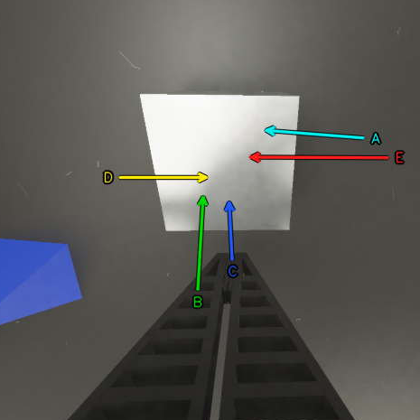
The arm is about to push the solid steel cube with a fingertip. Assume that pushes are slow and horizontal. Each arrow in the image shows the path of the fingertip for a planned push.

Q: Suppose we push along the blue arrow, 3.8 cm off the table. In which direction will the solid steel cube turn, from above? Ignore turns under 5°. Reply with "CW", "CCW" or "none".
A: none
